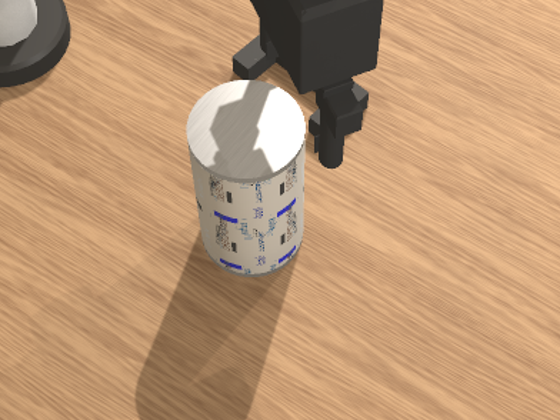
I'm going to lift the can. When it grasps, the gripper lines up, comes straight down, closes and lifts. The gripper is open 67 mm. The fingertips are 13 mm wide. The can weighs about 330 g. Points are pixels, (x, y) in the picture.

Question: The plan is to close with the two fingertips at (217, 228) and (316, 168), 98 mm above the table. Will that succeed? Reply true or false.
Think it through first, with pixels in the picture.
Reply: Way in: clear.
The fingers overlap it by 24 mm from their tips.
They meet a corner or a slope.
That's too steep for friction to hold.
Answer: false
